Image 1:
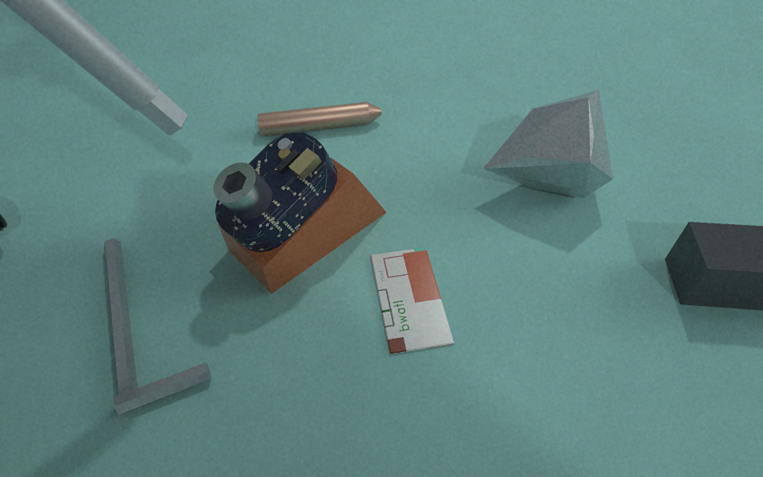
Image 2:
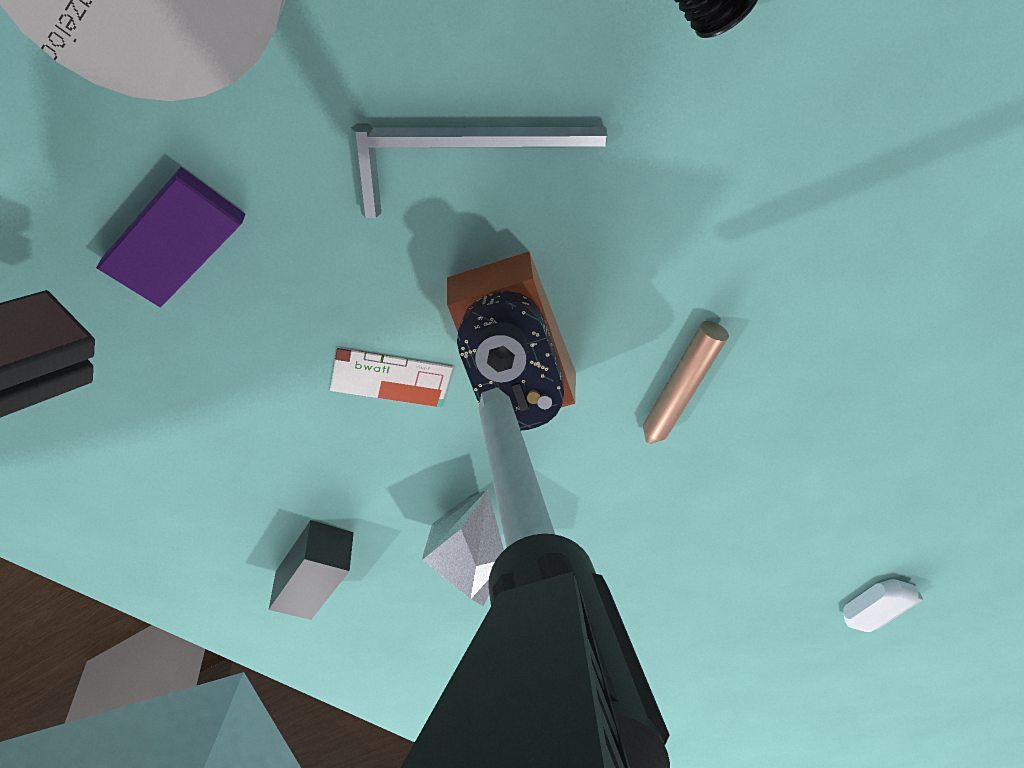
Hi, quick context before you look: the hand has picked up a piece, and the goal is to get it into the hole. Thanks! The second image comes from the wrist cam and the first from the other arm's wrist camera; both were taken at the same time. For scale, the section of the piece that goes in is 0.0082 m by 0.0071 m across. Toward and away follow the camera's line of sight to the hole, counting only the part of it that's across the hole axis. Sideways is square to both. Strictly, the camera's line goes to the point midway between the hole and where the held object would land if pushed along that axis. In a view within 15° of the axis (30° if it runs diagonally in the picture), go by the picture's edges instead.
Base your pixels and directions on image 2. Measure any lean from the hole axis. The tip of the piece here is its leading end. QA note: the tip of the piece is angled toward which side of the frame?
Left

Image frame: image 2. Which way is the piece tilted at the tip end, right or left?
Left

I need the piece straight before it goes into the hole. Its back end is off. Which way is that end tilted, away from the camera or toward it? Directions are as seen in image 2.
Toward the camera.

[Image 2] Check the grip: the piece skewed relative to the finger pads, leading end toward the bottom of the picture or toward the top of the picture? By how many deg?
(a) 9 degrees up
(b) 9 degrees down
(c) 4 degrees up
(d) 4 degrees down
d

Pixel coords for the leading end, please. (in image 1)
(176, 123)

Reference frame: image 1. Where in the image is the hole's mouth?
(234, 182)

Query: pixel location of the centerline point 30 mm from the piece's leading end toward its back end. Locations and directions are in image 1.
(68, 30)

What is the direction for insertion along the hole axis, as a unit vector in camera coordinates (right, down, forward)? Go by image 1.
[0.27, 0.43, 0.86]

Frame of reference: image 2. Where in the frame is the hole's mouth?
(500, 359)

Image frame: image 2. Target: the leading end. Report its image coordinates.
(493, 402)

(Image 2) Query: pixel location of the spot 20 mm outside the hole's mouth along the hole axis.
(495, 388)

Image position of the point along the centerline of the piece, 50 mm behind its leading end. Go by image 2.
(516, 485)

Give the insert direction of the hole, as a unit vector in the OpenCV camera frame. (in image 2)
[0.05, -0.40, 0.91]

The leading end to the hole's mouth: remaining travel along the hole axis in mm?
28.0 mm

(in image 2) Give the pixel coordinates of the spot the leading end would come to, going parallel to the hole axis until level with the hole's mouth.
(500, 359)

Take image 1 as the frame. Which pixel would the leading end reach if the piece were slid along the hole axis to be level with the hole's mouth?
(234, 182)
